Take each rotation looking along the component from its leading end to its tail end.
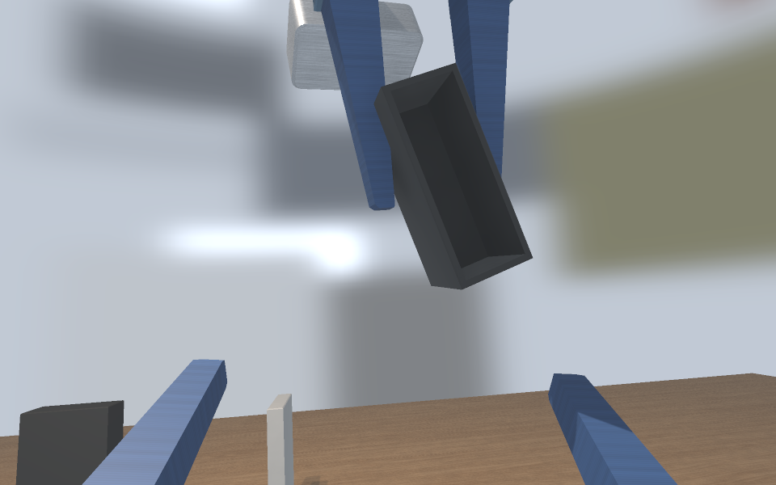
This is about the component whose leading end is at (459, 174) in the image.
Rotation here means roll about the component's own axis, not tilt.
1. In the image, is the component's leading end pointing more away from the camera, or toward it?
toward

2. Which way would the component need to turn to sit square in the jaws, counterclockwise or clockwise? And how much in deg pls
17 degrees clockwise
